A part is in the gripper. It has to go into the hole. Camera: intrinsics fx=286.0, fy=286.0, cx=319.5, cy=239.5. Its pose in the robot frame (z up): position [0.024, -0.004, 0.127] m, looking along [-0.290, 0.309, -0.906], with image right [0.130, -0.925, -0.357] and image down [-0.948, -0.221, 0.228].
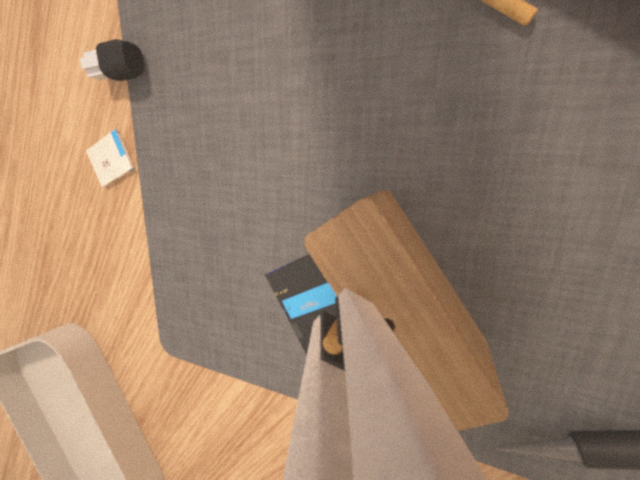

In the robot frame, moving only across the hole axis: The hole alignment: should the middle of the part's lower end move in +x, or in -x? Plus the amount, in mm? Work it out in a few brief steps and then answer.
Move right ≈ 12.3 mm, along [-0.17, -0.99, 0.00]
Move away from the camera ≈ 4.5 mm, along [-0.99, 0.17, 0.00]
x: 12.3 × -0.17 + 4.5 × -0.99 = -6.5 mm
Answer: -x, 6.5 mm
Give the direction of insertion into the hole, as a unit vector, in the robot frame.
[0.00, 0.00, -1.00]
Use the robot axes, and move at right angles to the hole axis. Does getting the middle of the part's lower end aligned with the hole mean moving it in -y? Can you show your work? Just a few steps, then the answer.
Move right ≈ 12.3 mm, along [-0.17, -0.99, 0.00]
Move away from the camera ≈ 4.5 mm, along [-0.99, 0.17, 0.00]
y: 12.3 × -0.99 + 4.5 × 0.17 = -11.4 mm
Answer: yes
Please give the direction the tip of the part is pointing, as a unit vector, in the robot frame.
[-0.07, 0.04, -1.00]
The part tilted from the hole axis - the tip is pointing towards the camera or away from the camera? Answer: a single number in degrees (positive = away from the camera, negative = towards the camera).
4
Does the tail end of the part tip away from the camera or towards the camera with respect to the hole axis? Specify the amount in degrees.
towards, 4°
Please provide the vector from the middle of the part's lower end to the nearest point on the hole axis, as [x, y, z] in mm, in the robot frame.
[-6.5, -11.4, 0.0]
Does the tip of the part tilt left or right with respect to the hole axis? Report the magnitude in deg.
left, 2°
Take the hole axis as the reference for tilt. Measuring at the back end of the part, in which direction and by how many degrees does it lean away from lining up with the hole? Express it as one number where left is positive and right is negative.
-2°
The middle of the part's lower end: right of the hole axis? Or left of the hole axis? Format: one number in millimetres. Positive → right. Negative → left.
-12.3
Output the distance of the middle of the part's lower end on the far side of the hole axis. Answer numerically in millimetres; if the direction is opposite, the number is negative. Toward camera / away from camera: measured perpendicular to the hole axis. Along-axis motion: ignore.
-4.5
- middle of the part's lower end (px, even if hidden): [356, 299]
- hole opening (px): [386, 325]
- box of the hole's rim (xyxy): [378, 318, 394, 333]
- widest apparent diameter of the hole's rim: 17 px
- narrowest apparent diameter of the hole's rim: 14 px
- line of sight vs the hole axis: 31°
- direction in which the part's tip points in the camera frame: [0.31, -0.17, 0.94]
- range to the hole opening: 10.2 cm
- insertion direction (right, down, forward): [0.36, -0.23, 0.91]
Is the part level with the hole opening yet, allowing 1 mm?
yes
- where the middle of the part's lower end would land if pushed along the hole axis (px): [356, 298]
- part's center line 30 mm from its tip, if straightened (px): [326, 350]
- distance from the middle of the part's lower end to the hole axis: 13.1 mm
